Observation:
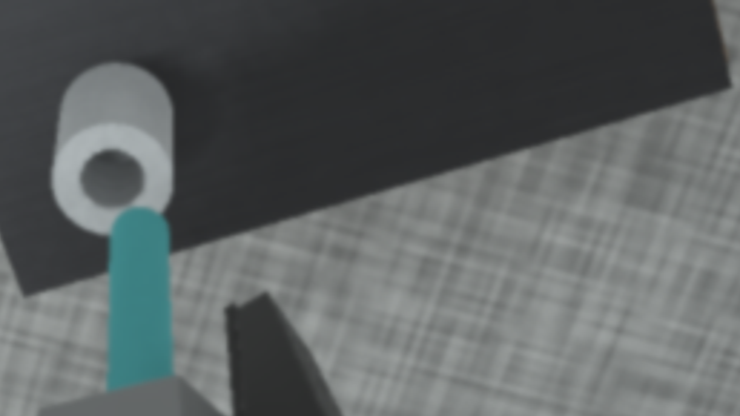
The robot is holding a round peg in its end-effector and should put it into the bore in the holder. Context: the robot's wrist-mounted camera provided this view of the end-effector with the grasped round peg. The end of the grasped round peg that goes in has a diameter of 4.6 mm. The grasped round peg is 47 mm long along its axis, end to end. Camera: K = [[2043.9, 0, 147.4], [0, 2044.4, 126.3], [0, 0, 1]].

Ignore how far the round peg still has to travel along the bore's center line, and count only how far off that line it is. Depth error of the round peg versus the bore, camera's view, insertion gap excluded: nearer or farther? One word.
nearer
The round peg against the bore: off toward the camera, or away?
toward the camera
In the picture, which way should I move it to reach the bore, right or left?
left
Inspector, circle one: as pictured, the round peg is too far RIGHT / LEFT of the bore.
Right
